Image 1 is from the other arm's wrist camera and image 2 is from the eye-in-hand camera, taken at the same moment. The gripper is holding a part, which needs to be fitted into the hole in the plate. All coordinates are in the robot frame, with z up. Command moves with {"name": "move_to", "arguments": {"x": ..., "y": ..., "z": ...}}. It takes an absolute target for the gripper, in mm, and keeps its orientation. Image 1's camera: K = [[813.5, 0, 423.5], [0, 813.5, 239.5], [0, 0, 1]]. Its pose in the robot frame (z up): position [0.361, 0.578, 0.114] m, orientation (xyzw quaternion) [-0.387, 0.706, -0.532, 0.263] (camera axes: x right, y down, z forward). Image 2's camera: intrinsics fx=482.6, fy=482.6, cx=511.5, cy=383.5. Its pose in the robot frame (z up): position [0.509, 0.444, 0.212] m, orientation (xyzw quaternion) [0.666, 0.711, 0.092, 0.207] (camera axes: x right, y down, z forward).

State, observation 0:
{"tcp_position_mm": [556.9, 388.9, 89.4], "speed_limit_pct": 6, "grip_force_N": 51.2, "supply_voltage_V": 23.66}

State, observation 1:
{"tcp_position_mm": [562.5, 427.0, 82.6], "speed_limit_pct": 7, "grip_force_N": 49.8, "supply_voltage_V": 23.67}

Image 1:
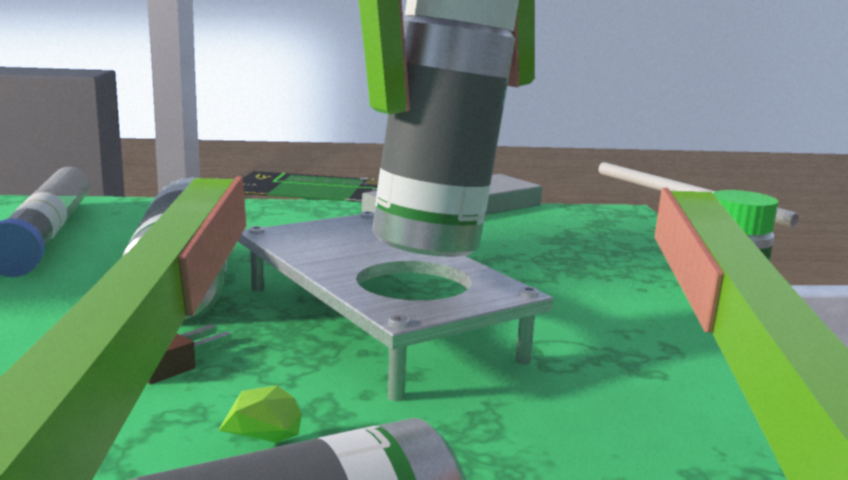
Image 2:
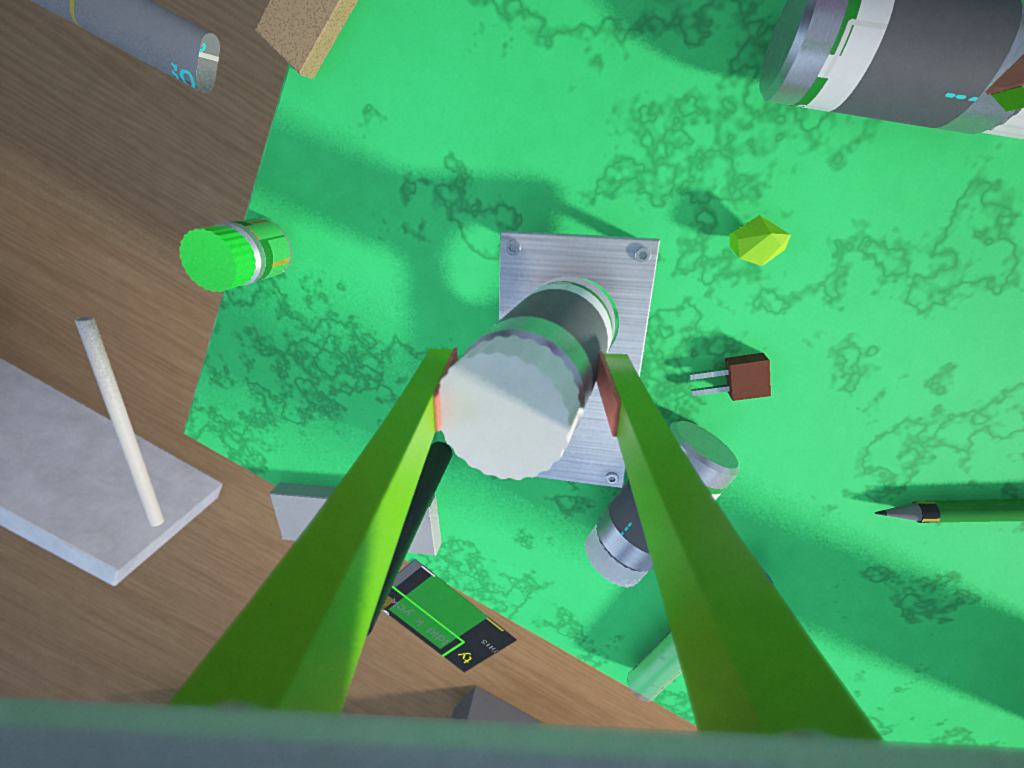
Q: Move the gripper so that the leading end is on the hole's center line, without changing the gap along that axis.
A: {"name": "move_to", "arguments": {"x": 567.4, "y": 427.4, "z": 82.6}}
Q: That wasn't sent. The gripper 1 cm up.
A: {"name": "move_to", "arguments": {"x": 562.5, "y": 427.0, "z": 92.6}}
